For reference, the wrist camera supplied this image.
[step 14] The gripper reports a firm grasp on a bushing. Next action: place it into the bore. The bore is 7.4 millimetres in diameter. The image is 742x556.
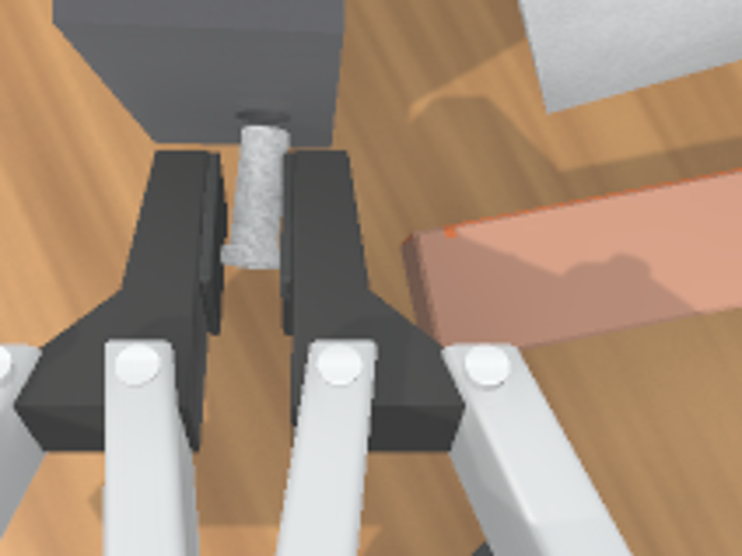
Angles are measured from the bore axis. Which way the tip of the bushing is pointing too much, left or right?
It points too much to the right.

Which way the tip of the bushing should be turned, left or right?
It should be turned to the left.

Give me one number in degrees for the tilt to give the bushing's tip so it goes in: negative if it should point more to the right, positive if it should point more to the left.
+3°

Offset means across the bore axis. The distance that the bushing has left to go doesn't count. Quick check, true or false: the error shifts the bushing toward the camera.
False

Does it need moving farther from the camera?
No.

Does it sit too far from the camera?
Yes.
